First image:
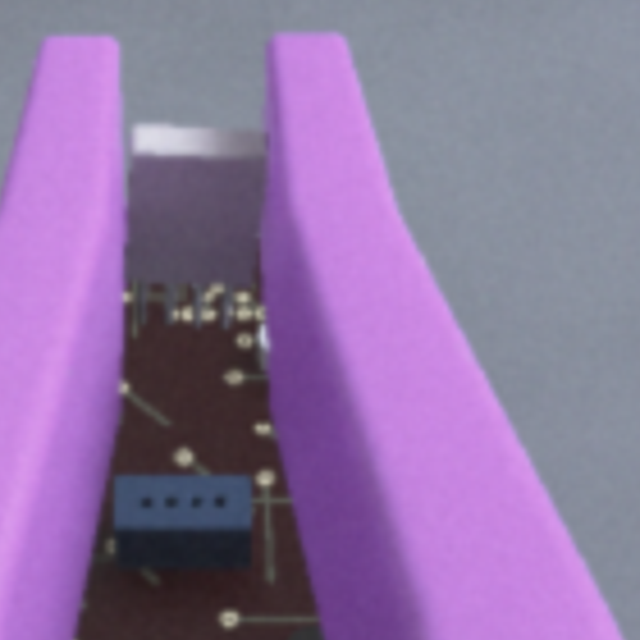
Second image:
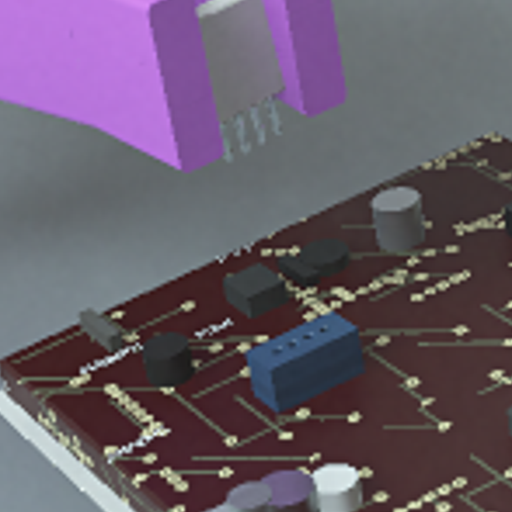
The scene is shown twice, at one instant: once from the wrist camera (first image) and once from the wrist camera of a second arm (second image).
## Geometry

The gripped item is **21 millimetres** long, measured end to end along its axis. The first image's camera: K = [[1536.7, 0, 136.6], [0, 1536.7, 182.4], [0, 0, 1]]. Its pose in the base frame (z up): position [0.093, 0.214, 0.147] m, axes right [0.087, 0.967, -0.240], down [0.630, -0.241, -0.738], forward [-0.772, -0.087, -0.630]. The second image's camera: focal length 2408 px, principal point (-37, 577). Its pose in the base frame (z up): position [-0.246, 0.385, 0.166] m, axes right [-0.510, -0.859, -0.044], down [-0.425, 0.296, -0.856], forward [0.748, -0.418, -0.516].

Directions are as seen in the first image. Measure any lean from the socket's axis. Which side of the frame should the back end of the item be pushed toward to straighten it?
Left
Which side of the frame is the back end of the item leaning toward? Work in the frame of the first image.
Right
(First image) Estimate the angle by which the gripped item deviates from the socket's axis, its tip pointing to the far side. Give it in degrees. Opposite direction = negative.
0
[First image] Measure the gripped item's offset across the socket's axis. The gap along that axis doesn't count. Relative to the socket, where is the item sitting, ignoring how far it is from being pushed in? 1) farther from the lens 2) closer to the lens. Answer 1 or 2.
2
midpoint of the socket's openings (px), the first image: (182, 501)
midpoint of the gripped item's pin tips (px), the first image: (182, 322)
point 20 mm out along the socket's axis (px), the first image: (181, 370)
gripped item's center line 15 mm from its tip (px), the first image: (194, 197)
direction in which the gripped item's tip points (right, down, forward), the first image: [-0.05, 0.76, 0.65]
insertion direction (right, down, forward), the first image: [0.03, 0.76, 0.65]
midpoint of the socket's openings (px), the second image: (301, 340)
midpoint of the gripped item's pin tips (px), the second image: (254, 146)
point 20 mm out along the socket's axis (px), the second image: (277, 214)
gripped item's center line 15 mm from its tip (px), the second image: (227, 47)
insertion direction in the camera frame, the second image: [0.24, 0.78, 0.58]
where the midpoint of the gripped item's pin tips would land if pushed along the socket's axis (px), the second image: (290, 333)
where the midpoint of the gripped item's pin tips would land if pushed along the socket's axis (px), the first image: (184, 522)
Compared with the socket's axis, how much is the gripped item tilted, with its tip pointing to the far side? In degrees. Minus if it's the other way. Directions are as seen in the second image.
2
